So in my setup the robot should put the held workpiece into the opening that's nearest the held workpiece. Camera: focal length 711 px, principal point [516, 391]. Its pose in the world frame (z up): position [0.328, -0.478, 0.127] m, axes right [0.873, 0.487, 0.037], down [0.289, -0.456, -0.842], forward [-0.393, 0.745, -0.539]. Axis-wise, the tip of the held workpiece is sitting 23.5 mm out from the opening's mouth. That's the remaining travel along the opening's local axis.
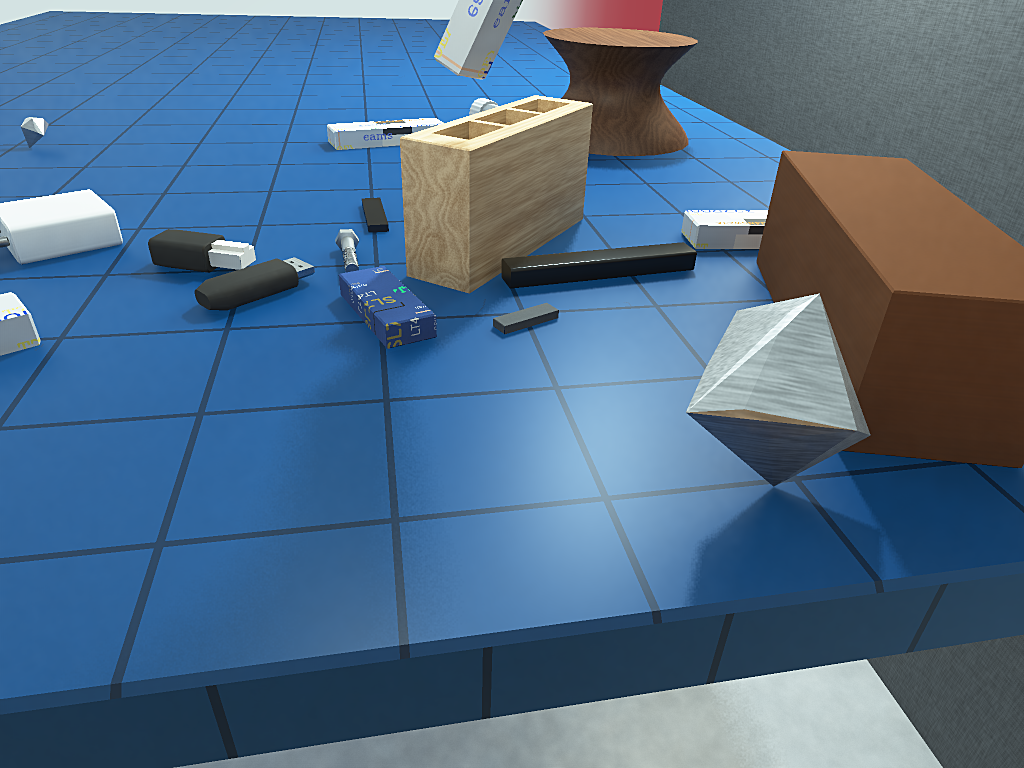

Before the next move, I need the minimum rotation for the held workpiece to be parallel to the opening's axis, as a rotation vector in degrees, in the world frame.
[13, -23, 0]

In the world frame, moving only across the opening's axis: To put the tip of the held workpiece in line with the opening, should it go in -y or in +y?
+y

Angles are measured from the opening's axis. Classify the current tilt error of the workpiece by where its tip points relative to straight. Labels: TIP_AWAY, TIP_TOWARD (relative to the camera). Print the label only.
TIP_AWAY

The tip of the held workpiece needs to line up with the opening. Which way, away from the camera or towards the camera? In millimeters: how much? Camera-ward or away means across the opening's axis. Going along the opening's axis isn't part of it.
Away, 6.0 mm

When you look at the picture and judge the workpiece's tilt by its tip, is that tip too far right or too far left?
The tip is too far left.

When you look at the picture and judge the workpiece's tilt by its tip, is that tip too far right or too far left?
The tip is too far left.

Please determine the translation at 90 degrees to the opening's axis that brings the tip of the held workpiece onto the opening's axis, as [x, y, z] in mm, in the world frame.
[0.0, 7.1, 0.0]

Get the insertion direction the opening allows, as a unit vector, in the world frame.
[0.00, 0.00, -1.00]

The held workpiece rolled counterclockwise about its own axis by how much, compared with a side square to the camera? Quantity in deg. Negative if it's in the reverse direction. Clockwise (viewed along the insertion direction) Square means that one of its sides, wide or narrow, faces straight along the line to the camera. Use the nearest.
-26

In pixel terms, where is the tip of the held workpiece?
[459, 70]

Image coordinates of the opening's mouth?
[469, 129]

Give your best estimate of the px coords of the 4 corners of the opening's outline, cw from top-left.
[431, 133], [469, 120], [505, 126], [469, 139]

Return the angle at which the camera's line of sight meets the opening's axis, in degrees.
77°

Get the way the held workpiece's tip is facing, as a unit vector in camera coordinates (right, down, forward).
[-0.48, 0.74, 0.47]

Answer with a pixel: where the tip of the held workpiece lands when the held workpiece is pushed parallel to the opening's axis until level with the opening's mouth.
[459, 133]

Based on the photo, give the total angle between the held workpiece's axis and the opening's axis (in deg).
26°
